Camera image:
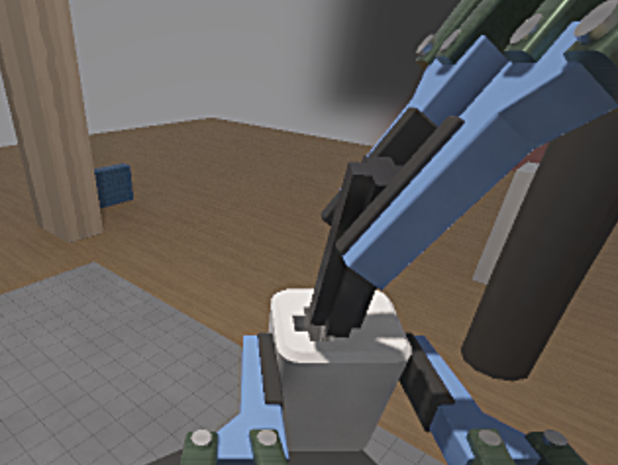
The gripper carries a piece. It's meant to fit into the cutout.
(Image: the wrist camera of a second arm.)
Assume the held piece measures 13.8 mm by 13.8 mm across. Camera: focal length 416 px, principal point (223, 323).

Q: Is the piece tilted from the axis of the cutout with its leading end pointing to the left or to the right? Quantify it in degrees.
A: left, 3 degrees
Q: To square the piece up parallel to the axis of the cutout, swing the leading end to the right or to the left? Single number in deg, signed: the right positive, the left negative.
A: 3
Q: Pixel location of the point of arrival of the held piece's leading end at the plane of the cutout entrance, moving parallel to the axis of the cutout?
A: (328, 339)
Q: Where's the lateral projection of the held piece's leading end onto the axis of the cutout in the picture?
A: (322, 303)
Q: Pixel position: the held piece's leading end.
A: (333, 319)
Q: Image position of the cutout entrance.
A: (318, 322)
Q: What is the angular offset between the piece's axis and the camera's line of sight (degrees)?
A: 49 degrees
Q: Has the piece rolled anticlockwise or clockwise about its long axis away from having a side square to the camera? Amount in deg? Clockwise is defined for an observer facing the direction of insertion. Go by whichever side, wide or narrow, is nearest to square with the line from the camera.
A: anticlockwise, 19 degrees
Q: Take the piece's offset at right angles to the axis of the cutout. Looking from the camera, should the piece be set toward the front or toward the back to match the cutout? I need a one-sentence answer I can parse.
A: It should be set toward the back.
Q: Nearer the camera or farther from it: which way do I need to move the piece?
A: Farther from it.
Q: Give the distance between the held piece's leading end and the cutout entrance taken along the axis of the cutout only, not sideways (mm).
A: 8.1 mm
